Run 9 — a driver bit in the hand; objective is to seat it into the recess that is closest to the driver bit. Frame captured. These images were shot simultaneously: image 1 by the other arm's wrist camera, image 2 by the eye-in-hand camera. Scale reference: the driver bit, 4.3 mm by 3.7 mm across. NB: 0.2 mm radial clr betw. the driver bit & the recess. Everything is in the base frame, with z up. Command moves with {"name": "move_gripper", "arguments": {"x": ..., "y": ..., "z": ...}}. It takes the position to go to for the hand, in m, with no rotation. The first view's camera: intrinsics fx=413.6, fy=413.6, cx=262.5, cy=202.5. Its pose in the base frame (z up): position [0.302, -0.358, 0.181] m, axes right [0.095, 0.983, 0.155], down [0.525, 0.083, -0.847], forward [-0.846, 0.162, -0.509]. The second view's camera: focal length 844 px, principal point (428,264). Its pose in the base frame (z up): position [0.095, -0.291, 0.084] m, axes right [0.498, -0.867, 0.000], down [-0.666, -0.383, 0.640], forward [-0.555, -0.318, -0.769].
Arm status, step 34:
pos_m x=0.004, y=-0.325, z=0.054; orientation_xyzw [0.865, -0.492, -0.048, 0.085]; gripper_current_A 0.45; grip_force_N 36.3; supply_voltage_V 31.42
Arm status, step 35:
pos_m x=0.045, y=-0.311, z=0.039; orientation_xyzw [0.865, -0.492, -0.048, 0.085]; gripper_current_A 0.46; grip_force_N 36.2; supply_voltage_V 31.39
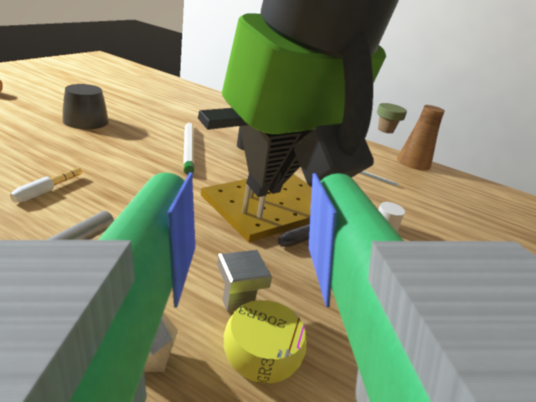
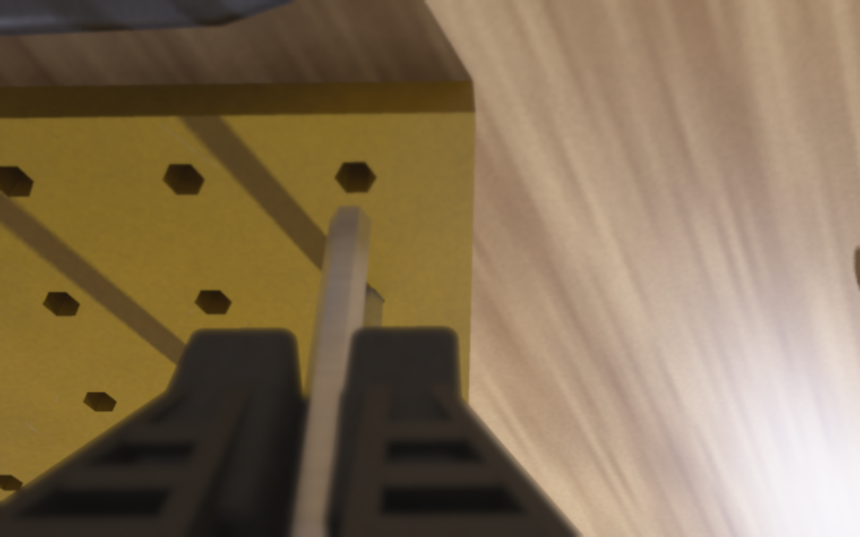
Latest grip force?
36.2 N

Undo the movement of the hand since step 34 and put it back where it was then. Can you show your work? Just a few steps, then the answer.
Now at x=0.045, y=-0.311, z=0.039
Move by x=-0.041, y=-0.014, z=0.015
x: 0.045 - 0.041 = 0.004
y: -0.311 - 0.014 = -0.325
z: 0.039 + 0.015 = 0.054
Final answer: {"name": "move_gripper", "arguments": {"x": 0.004, "y": -0.325, "z": 0.054}}

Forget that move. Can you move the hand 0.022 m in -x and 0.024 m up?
{"name": "move_gripper", "arguments": {"x": 0.023, "y": -0.311, "z": 0.063}}

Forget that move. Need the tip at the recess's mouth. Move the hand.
{"name": "move_gripper", "arguments": {"x": 0.045, "y": -0.311, "z": 0.031}}
